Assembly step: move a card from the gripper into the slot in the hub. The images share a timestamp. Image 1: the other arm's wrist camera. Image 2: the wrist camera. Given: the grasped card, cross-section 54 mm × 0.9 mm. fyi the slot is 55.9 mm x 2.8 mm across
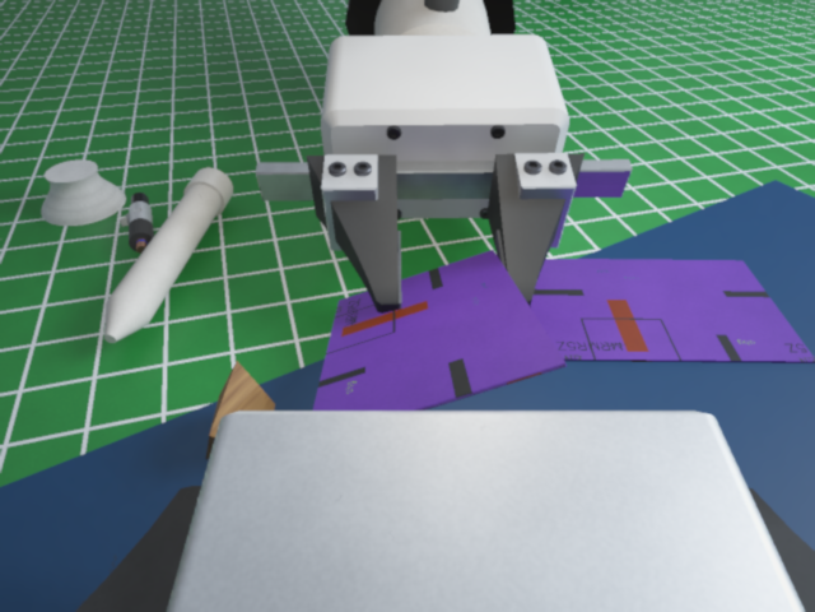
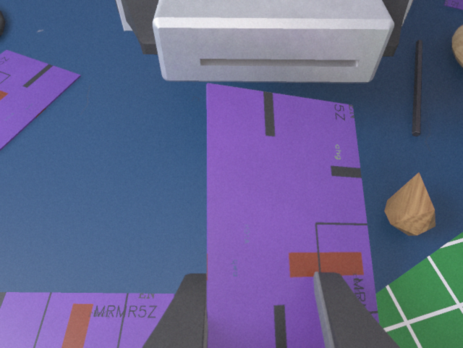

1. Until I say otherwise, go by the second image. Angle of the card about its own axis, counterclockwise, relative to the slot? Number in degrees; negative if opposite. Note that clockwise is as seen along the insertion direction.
-18

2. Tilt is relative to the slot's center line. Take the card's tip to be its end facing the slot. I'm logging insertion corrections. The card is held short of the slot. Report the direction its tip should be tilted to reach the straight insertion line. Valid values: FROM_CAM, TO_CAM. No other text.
FROM_CAM

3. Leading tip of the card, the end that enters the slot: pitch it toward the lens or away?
Away

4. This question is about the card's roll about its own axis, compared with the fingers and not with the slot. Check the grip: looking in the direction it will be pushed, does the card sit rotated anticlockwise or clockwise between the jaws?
It sits rotated clockwise between the jaws.

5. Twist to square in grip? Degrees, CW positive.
-18°

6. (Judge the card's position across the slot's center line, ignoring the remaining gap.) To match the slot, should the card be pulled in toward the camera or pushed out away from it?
Pulled in
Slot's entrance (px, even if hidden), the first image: (443, 455)
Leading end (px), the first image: (433, 406)
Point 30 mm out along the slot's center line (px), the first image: (437, 334)
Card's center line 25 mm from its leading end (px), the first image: (426, 353)
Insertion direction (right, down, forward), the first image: [0.00, 0.68, -0.73]
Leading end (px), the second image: (284, 95)
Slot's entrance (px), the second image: (279, 62)
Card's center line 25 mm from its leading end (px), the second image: (289, 166)
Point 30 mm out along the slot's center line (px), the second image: (286, 122)
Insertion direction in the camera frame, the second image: [0.01, -0.79, 0.61]
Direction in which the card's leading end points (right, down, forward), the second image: [-0.02, -0.97, 0.26]
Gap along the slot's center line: 13.4 mm
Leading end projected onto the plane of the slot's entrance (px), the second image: (281, 70)
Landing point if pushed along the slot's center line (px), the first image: (435, 465)
